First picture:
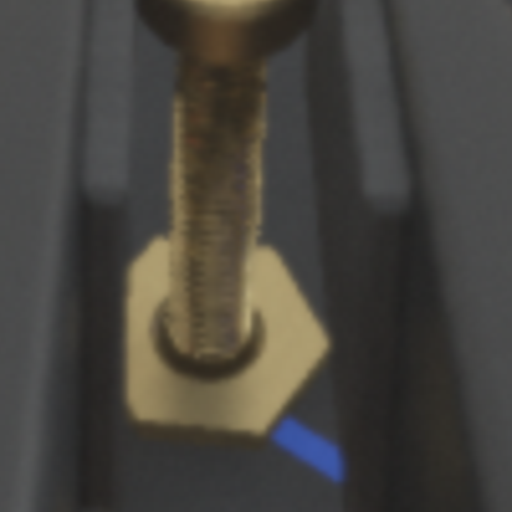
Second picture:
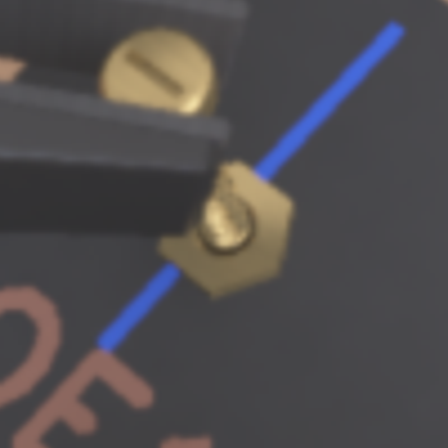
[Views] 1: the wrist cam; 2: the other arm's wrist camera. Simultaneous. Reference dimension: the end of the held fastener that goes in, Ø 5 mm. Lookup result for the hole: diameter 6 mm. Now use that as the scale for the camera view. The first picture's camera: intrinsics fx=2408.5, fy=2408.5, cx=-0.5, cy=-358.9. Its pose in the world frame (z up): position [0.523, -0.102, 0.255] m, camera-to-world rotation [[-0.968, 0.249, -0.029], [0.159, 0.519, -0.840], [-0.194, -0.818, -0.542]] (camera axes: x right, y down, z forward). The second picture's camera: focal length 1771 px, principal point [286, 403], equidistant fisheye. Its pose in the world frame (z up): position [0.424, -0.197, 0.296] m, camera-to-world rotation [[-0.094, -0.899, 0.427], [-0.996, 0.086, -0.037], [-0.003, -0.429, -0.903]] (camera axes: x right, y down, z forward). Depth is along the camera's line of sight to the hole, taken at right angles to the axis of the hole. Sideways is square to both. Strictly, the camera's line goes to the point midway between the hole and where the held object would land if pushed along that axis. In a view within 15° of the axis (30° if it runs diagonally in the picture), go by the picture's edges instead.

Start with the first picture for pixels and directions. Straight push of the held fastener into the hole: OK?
Yes. It's lined up and straight, so push it straight in.
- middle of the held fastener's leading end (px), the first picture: [208, 328]
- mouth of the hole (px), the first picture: [207, 332]
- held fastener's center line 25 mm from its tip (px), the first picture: [221, 59]
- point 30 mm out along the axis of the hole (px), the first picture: [222, 1]
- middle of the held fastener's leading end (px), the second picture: [226, 226]
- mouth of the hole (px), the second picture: [224, 226]
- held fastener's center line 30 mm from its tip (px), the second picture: [164, 97]
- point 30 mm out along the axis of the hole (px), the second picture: [163, 96]
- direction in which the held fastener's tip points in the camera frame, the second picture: [0.14, 0.28, 0.95]
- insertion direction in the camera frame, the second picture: [0.14, 0.28, 0.95]
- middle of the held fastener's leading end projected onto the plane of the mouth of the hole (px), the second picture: [226, 226]
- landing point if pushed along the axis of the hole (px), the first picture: [208, 329]
